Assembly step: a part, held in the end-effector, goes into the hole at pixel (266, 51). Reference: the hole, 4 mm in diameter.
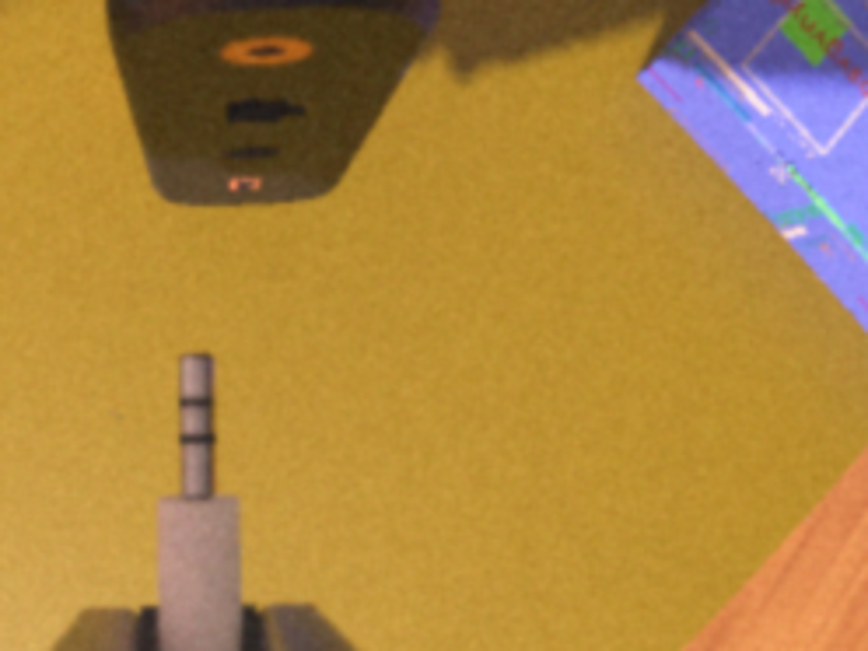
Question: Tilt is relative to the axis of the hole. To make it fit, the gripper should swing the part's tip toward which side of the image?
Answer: Left

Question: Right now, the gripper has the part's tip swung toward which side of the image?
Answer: Right

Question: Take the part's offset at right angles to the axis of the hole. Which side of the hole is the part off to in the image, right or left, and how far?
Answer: Left, 7.9 mm

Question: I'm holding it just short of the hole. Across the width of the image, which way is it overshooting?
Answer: To the left.

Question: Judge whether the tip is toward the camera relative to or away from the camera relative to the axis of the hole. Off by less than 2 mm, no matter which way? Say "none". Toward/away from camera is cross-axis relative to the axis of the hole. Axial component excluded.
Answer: Away
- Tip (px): [196, 352]
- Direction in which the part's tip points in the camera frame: [-0.01, -0.99, 0.12]
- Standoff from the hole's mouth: 27.5 mm
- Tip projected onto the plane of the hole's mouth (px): [184, 70]
